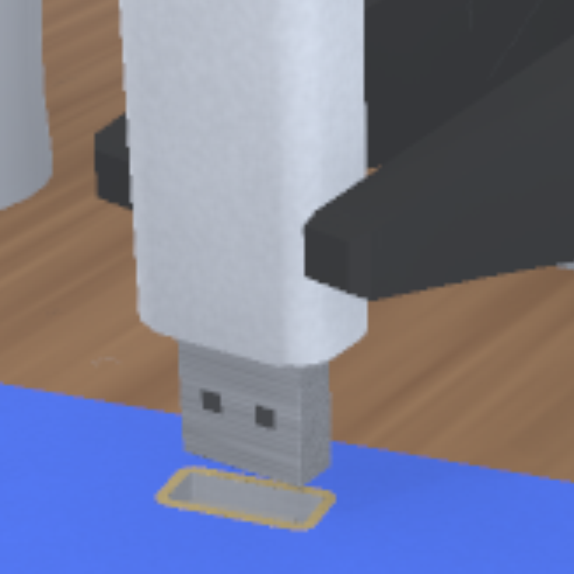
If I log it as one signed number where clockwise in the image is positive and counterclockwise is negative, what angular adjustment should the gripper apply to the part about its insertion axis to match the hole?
-12°
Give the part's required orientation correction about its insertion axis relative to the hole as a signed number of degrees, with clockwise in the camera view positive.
-12°
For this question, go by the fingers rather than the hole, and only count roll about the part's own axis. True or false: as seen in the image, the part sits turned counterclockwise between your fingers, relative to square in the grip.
True
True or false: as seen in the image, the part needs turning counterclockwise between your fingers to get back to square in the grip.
False
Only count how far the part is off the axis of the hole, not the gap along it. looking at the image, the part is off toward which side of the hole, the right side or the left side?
the right side
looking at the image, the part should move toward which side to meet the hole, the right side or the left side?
the left side
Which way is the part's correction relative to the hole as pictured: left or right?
Left
